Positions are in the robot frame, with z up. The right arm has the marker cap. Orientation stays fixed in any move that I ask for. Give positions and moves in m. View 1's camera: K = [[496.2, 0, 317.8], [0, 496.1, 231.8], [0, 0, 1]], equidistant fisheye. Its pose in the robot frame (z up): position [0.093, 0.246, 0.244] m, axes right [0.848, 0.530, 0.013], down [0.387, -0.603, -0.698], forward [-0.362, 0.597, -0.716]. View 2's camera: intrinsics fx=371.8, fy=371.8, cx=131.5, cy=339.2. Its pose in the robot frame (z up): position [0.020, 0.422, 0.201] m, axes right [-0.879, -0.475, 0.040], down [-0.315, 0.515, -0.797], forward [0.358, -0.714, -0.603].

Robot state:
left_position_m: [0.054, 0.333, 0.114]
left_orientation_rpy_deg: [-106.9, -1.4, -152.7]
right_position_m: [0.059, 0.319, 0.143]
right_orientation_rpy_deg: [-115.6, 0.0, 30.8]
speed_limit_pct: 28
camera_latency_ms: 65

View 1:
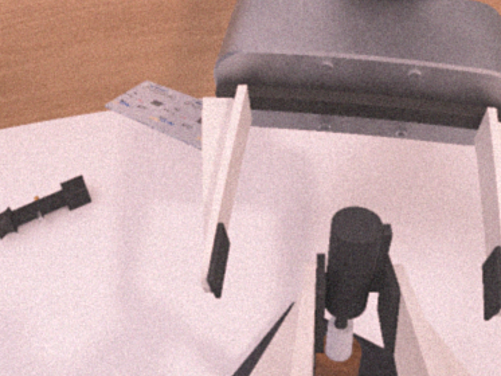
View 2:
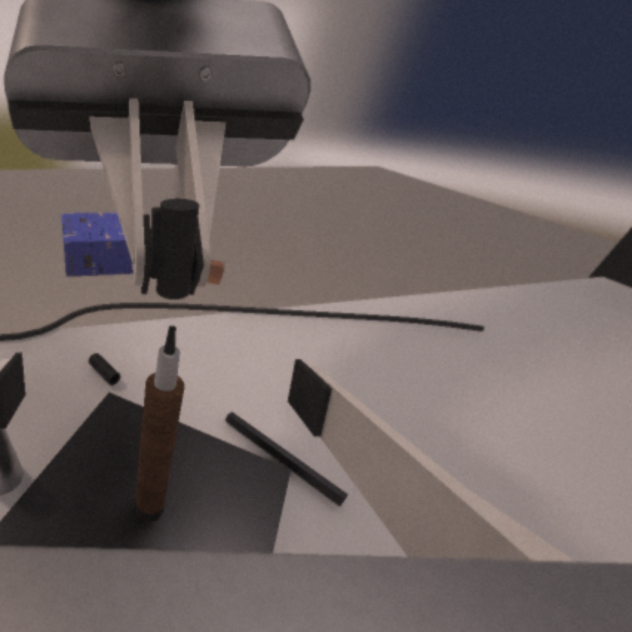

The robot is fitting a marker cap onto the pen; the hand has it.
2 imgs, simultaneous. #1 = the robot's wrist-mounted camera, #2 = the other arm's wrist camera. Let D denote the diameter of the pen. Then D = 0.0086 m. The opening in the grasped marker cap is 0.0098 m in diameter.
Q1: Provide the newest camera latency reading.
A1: 65 ms
